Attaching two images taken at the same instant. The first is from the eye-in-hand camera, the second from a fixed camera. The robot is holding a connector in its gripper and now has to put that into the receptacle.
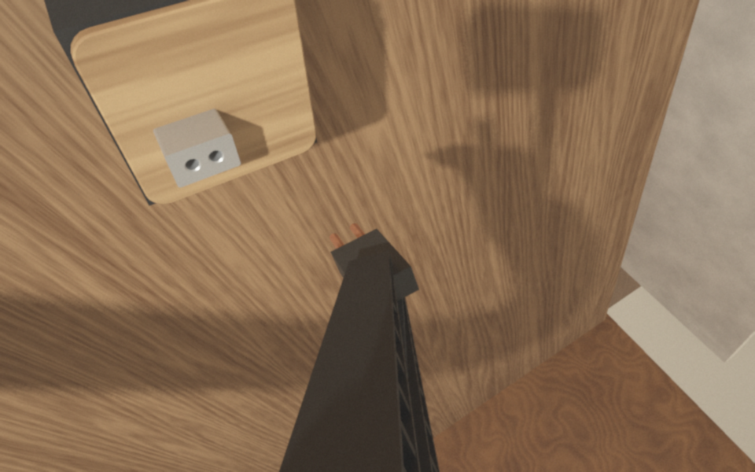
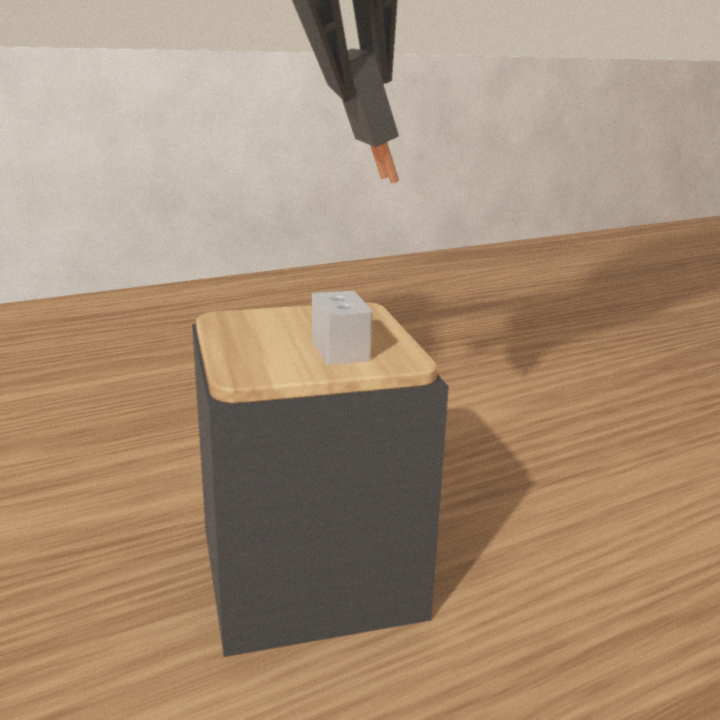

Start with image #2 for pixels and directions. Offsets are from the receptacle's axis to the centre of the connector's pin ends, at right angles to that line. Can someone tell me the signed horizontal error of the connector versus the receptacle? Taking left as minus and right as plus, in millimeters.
+14.7 mm
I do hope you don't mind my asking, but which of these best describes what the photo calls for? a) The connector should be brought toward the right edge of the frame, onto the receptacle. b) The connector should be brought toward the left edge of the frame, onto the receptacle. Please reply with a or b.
b
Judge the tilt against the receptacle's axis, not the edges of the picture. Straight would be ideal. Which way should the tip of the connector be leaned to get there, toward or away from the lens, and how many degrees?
Toward the lens, 11°
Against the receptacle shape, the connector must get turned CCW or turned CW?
CW
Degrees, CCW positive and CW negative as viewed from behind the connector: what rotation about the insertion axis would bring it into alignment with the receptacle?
-7°
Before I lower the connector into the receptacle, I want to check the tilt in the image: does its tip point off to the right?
Yes
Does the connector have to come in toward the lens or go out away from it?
in
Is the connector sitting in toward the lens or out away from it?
out
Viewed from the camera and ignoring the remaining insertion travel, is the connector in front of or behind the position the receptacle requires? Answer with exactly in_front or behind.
behind
